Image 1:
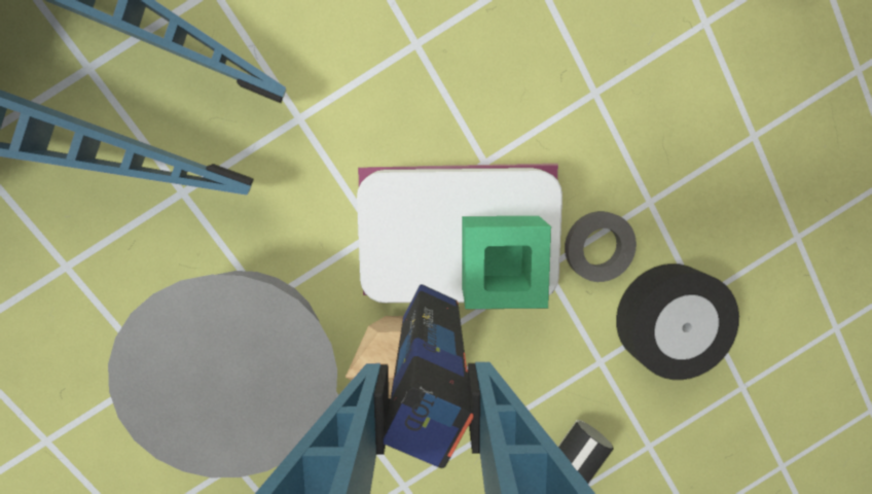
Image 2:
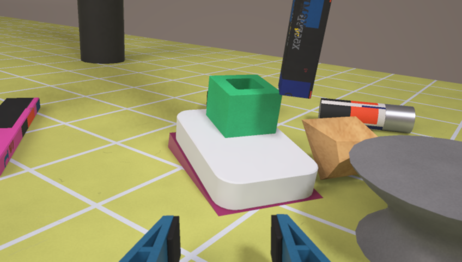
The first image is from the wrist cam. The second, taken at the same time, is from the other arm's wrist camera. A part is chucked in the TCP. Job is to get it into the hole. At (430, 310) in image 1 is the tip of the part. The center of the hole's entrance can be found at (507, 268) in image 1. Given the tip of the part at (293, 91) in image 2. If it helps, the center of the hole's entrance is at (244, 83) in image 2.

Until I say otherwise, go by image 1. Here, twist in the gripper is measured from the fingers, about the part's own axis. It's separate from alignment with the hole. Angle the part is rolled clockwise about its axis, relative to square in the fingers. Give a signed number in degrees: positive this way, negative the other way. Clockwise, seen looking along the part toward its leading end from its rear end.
26.4

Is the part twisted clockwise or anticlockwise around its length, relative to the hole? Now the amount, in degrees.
26.4° clockwise

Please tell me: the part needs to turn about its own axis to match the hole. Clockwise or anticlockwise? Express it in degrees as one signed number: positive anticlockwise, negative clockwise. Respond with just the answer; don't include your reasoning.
26.4

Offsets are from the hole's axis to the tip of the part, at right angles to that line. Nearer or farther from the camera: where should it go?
nearer

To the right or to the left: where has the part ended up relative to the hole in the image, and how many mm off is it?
To the left, 30.7 mm

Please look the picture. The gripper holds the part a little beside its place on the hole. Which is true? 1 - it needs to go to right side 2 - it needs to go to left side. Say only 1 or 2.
1

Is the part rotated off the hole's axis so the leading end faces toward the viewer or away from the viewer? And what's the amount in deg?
0.5° toward

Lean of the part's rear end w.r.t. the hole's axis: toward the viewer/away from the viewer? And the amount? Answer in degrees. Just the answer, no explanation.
0.5° away
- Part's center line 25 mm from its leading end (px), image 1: (429, 337)
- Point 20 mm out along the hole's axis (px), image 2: (249, 48)
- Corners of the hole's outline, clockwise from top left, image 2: (224, 78), (252, 78), (265, 88), (236, 89)
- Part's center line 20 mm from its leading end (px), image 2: (301, 53)
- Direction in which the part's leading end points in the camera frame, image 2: [-0.11, 0.90, 0.42]
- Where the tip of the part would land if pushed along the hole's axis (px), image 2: (292, 101)
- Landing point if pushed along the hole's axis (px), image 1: (430, 305)

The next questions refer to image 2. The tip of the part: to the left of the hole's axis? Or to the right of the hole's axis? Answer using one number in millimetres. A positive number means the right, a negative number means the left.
26.4

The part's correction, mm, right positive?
-26.4 mm
